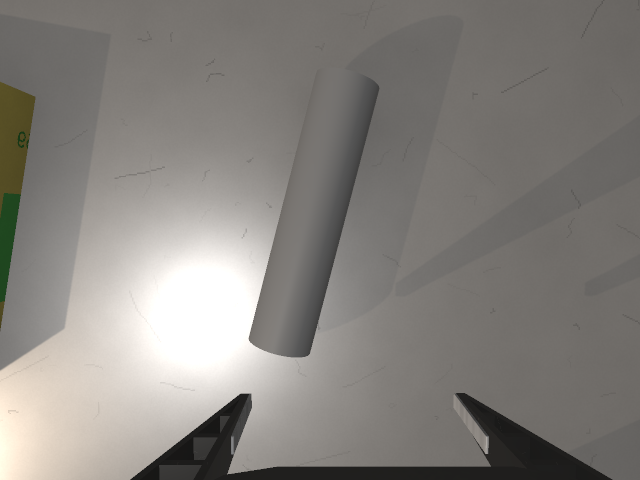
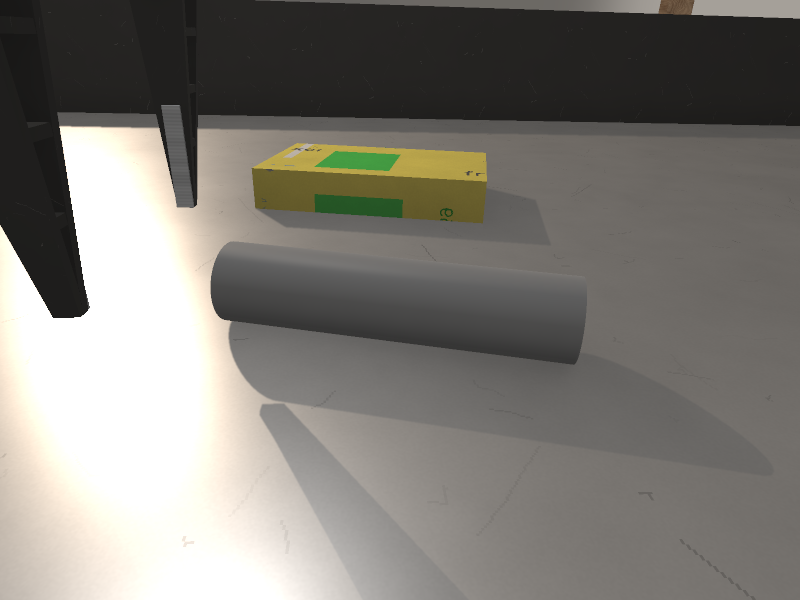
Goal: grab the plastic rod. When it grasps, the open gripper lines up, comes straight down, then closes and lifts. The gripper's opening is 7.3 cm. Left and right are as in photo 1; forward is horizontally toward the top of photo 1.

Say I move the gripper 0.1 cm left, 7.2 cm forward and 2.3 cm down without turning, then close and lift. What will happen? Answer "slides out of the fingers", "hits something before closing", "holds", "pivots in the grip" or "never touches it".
holds

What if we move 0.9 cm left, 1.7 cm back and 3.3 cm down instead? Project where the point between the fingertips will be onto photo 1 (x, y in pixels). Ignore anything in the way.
(326, 407)

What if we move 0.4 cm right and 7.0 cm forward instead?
(363, 207)

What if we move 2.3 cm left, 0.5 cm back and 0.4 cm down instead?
(288, 410)

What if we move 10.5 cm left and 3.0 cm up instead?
(2, 441)
